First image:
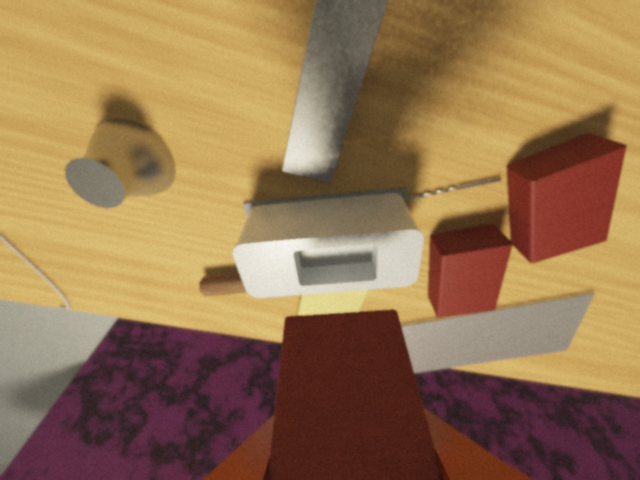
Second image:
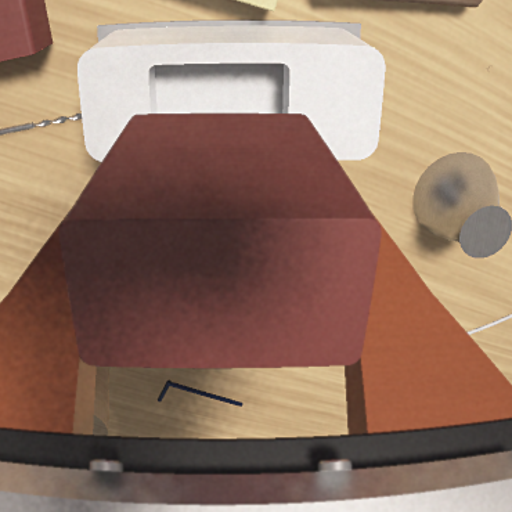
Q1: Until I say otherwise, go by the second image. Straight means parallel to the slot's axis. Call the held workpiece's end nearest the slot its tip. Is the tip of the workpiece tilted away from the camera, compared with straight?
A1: Yes
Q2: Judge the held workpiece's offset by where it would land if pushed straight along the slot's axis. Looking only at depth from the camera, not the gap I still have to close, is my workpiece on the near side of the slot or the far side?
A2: It's on the far side.
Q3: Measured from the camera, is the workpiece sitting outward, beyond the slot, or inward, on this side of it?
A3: Outward
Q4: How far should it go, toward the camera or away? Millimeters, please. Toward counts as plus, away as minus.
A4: +3.1 mm
